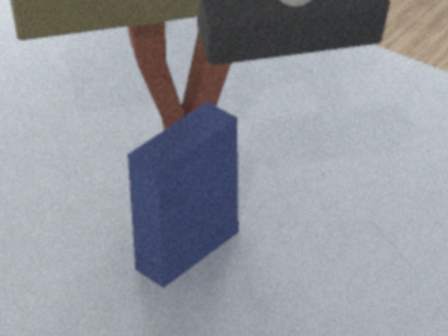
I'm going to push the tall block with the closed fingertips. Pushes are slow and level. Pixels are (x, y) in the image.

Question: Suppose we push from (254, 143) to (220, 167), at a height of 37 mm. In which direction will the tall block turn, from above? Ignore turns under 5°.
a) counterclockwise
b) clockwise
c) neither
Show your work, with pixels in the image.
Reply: In the image, it goes mostly left.
The center of mass is at (185, 194). Projected to the push's height, it's at (185, 189).
The push's line passes through the center of mass.
Pushing left, through the center of mass, slides it with almost no turn.
Answer: c
